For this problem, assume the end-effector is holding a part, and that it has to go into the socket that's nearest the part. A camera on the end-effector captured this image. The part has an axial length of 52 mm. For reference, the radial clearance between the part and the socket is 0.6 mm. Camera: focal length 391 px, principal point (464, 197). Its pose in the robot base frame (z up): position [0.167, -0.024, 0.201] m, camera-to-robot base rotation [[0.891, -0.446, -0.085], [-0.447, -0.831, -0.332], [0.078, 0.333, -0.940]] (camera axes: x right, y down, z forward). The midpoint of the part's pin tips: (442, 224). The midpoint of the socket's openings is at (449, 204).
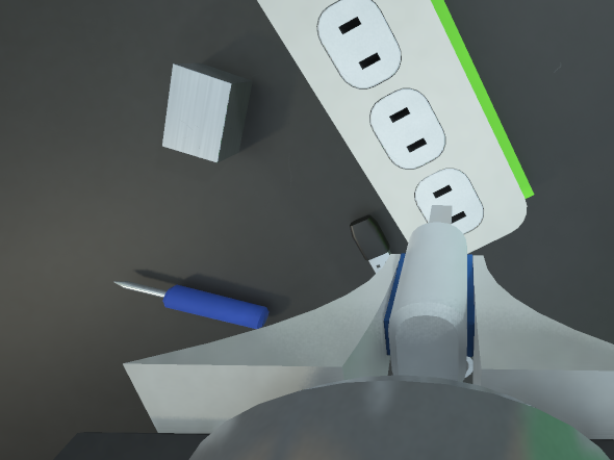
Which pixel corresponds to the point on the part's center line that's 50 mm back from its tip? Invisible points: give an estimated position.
(428, 349)
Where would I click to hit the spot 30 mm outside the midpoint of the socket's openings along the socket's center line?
(453, 236)
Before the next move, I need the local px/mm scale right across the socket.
2.5
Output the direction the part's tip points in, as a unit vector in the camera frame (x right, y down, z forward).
[0.00, -0.44, 0.90]
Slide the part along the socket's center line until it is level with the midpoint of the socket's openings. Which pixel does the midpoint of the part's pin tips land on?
(440, 191)
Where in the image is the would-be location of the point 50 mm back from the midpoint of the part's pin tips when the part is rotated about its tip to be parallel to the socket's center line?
(448, 326)
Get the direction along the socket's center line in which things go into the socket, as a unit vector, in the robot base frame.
[0.00, 0.00, -1.00]
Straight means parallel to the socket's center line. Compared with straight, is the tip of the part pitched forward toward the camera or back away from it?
The tip is pitched forward toward the camera.
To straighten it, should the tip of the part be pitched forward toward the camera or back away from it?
The tip should be pitched back away from the camera.
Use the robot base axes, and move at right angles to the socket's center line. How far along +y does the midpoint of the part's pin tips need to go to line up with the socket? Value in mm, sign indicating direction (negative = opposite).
-7.0
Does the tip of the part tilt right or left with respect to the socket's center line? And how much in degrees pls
right, 5 deg
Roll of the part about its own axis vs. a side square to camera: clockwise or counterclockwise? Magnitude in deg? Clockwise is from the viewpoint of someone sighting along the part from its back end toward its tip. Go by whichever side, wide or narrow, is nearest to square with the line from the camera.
counterclockwise, 6 deg
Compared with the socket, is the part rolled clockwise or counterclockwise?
clockwise
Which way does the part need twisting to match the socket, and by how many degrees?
Counterclockwise, 27°
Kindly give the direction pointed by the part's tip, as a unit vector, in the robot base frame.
[0.12, 0.06, -0.99]
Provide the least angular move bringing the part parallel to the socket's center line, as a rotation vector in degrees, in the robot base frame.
[-4, 7, 0]
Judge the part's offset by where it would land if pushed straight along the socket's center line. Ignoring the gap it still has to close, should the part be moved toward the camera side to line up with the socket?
No
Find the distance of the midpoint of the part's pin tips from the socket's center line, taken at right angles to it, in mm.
7.0 mm
